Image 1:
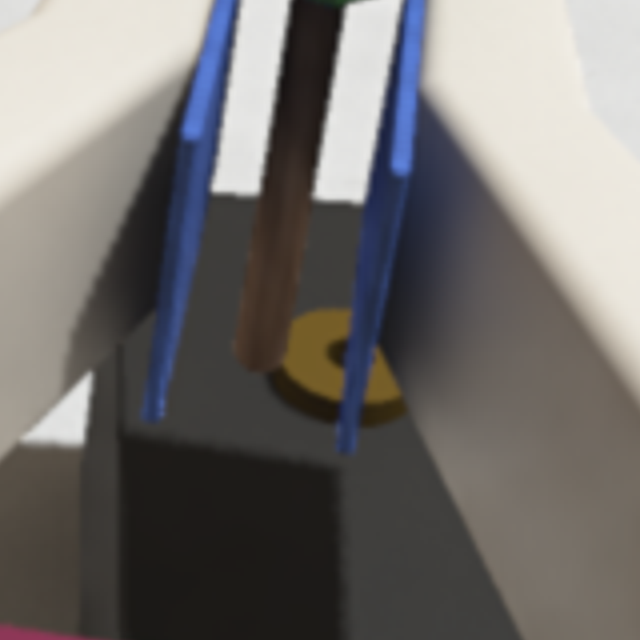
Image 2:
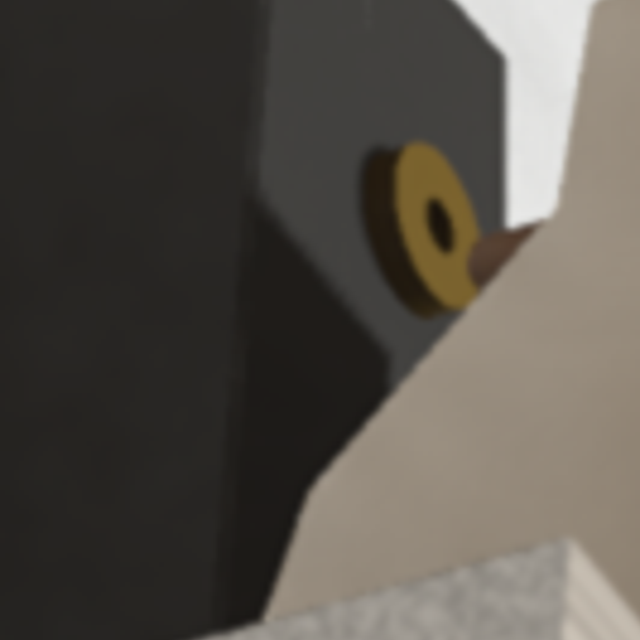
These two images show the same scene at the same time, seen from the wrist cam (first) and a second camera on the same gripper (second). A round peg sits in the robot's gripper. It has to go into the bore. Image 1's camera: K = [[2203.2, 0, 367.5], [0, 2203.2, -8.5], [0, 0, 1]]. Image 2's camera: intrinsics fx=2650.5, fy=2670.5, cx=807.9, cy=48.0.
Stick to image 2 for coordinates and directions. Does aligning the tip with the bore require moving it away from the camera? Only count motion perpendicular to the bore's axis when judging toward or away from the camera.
Yes
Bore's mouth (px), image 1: (350, 354)
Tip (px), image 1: (257, 366)
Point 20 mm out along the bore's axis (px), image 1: (388, 158)
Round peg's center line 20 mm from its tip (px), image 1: (292, 156)
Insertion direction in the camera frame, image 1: [-0.16, 0.86, 0.48]
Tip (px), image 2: (471, 271)
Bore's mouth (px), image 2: (440, 225)
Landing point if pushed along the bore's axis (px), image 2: (362, 306)
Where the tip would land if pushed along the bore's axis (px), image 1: (243, 448)
